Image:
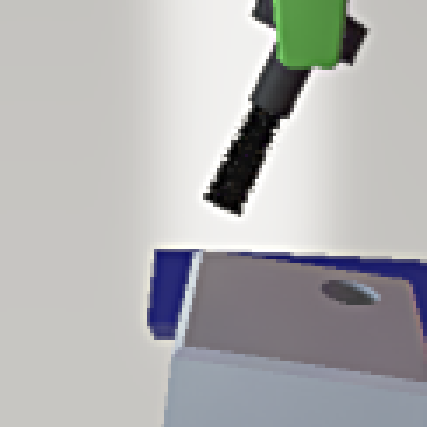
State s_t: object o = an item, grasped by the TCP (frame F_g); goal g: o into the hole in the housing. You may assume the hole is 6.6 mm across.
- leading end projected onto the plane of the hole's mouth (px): [214, 269]
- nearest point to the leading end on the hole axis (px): [361, 229]
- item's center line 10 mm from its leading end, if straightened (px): [231, 117]
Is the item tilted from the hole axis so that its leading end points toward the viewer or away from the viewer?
toward
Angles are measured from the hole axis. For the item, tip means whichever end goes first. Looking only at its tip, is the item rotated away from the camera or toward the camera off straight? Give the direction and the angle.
Toward the camera, 13°
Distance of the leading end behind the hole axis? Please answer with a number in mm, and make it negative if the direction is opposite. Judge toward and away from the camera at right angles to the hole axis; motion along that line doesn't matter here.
0.2
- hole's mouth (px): [349, 292]
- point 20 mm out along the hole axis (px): [379, 116]
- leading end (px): [221, 206]
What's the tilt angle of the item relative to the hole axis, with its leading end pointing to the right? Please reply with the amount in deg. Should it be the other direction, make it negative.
-18
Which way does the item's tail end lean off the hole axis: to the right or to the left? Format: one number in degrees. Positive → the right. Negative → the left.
18
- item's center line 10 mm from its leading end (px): [261, 123]
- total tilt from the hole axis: 22°
